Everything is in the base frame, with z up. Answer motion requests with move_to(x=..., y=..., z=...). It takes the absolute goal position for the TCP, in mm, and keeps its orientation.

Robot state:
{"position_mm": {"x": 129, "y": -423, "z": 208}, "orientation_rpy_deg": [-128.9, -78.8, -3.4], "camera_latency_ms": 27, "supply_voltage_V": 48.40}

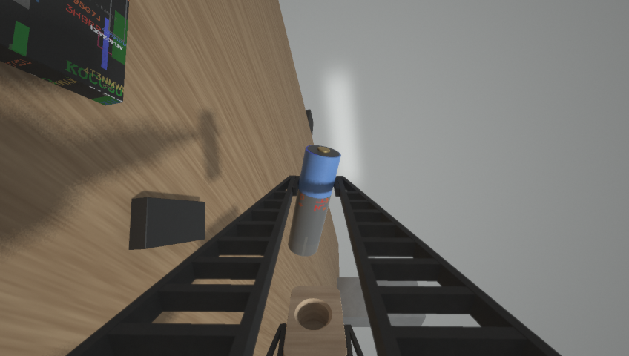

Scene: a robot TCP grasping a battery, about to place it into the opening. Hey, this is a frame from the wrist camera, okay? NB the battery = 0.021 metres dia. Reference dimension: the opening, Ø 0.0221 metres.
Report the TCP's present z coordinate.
208
